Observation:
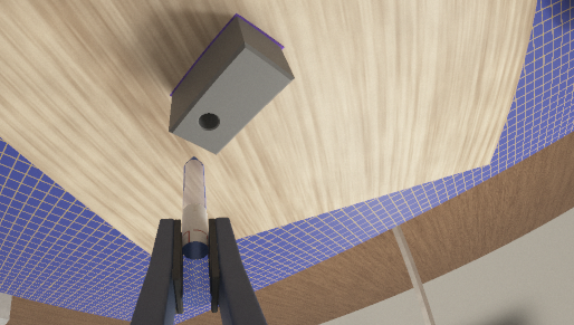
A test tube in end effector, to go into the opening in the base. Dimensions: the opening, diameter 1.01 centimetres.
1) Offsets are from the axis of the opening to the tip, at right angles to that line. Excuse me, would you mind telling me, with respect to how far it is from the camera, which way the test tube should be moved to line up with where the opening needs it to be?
Farther from the camera
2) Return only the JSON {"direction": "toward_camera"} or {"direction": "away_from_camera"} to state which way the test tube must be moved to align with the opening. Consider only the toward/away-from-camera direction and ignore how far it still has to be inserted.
{"direction": "away_from_camera"}
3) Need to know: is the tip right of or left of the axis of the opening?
left
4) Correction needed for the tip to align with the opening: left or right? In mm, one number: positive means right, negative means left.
7.0
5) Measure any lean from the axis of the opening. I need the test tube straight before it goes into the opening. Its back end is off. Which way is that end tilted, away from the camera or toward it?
Toward the camera.
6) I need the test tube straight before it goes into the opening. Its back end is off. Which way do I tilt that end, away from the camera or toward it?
Away from the camera.
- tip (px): (193, 158)
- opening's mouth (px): (208, 121)
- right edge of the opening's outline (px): (218, 121)
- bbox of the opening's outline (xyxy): [198, 113, 218, 129]
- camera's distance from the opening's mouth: 16.8 cm
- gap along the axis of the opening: 34.1 mm
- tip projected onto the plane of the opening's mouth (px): (194, 111)
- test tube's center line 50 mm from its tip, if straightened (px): (195, 267)
